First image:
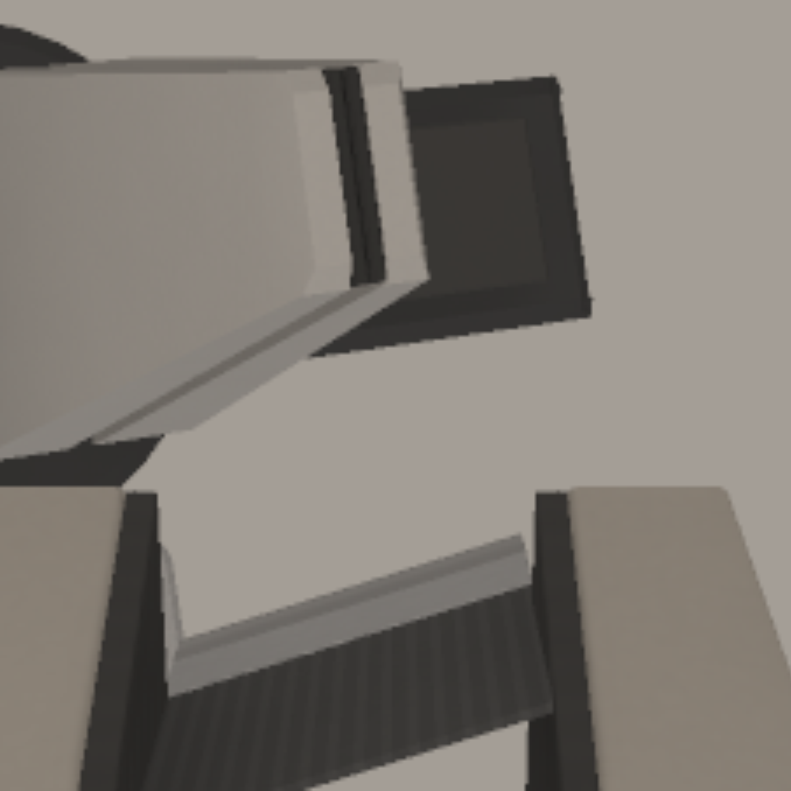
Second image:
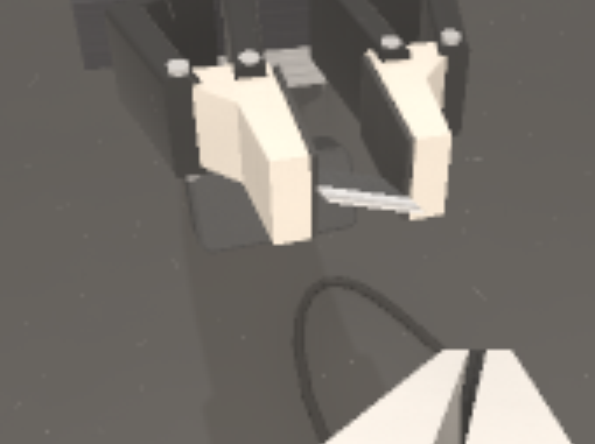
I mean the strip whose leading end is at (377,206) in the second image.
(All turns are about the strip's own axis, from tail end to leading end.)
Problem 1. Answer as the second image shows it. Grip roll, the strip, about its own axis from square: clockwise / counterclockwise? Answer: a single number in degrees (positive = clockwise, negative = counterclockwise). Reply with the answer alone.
+18

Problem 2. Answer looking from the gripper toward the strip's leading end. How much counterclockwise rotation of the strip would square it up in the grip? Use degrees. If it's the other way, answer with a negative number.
-18

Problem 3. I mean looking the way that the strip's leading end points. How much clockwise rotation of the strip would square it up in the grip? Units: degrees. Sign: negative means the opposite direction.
+18

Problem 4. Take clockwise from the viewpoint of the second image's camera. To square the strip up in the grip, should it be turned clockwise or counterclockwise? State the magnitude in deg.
Counterclockwise, 18°
